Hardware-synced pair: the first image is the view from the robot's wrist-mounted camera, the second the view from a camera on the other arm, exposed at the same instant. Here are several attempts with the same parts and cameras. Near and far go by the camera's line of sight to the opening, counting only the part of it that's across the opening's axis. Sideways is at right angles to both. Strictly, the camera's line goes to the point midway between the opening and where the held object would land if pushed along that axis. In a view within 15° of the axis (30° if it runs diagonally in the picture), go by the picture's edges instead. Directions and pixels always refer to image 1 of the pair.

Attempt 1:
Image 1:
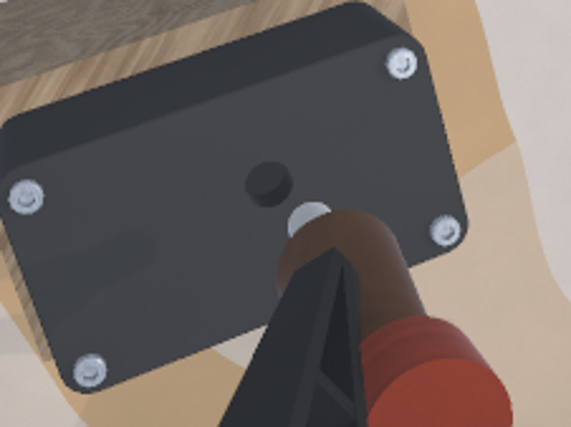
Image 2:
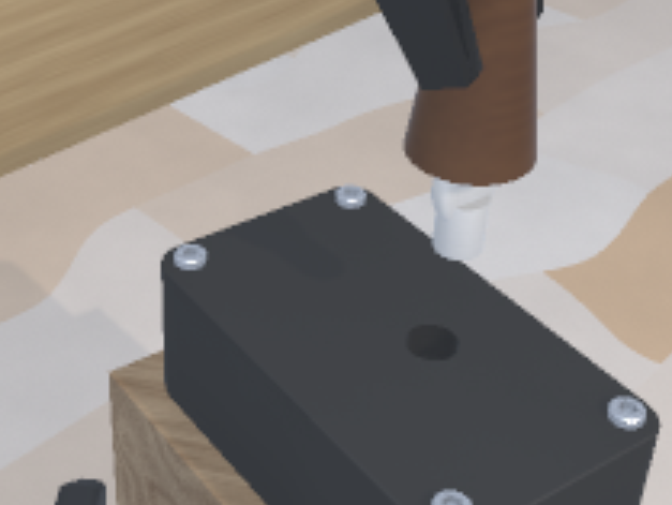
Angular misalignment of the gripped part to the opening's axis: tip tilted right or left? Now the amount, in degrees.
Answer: 0°
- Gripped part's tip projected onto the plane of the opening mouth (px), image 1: (282, 177)
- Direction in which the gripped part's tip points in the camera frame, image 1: [-0.27, -0.18, 0.94]

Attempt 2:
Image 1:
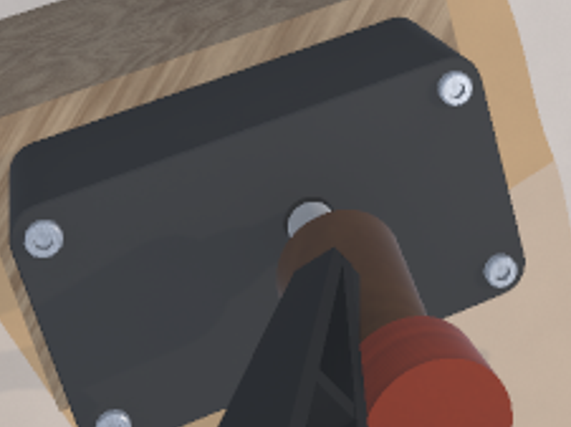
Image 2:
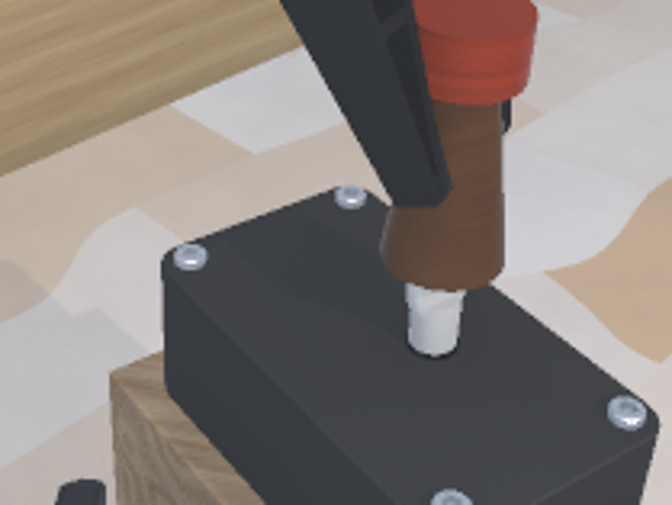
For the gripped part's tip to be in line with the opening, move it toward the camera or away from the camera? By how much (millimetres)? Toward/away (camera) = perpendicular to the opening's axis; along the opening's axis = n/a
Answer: 0.0 mm
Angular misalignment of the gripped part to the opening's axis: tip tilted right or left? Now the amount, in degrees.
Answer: 0°
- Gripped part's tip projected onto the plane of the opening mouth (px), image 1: (309, 222)
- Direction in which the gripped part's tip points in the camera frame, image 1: [-0.27, -0.18, 0.94]

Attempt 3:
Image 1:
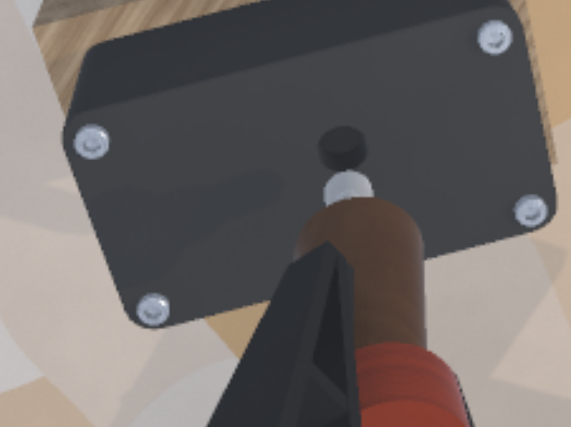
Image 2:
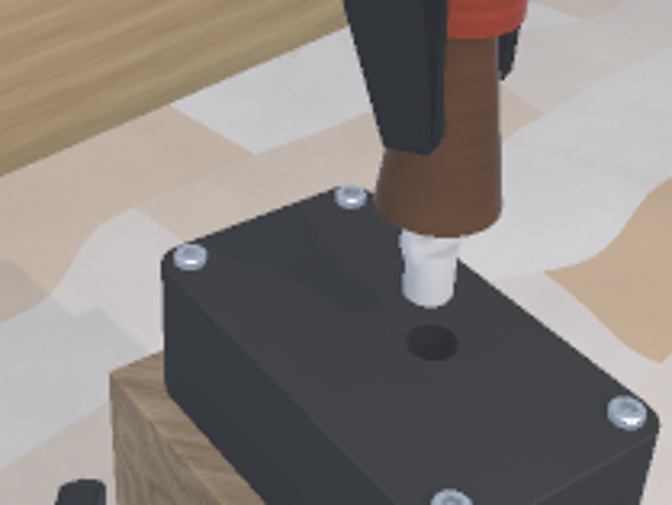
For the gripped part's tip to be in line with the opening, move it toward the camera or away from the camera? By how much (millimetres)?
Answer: Toward, 1.8 mm
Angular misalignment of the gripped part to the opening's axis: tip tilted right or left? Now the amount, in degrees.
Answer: 0°
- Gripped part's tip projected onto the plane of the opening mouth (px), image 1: (341, 158)
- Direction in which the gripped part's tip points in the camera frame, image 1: [-0.09, -0.34, 0.94]
